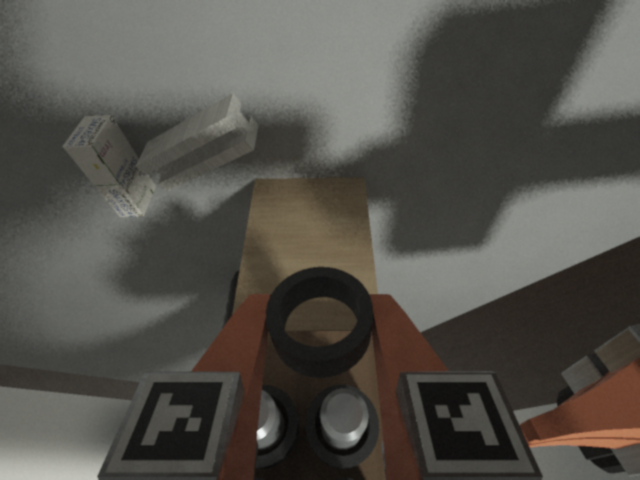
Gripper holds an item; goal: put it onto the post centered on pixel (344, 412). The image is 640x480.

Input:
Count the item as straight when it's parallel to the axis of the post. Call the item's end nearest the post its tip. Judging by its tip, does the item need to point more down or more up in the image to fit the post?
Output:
up
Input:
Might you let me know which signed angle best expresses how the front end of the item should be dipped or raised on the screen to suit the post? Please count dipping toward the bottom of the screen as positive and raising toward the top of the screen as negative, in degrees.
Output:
-7°
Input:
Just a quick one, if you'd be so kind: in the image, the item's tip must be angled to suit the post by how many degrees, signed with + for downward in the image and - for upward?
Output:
-7°
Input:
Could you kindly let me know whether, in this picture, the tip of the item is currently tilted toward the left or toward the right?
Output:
The tip is tilted toward the right.
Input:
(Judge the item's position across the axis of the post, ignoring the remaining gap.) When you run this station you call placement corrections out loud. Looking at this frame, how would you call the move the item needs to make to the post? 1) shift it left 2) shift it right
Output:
2
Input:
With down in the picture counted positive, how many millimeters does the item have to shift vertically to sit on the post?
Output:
16.0 mm
